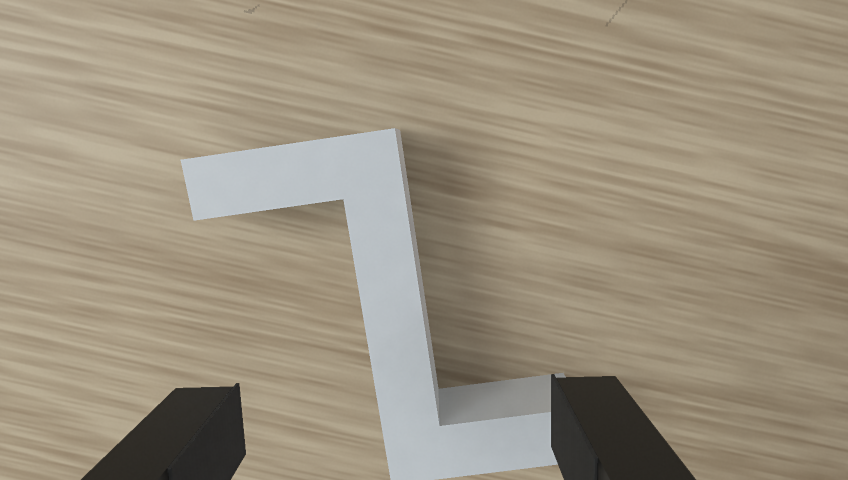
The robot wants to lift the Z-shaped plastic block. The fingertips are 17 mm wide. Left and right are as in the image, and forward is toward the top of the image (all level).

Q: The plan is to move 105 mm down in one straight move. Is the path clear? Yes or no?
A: No

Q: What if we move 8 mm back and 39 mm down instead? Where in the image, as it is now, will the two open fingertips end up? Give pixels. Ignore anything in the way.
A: [287, 381] and [522, 375]

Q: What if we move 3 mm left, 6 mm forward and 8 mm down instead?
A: [241, 379] and [532, 371]
